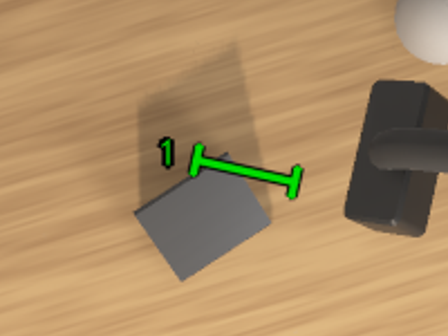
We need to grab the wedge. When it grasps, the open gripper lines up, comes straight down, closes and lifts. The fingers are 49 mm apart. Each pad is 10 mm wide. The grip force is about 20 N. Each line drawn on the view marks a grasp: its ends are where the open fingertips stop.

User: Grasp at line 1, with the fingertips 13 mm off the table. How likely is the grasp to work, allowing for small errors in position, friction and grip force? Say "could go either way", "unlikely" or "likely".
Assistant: unlikely
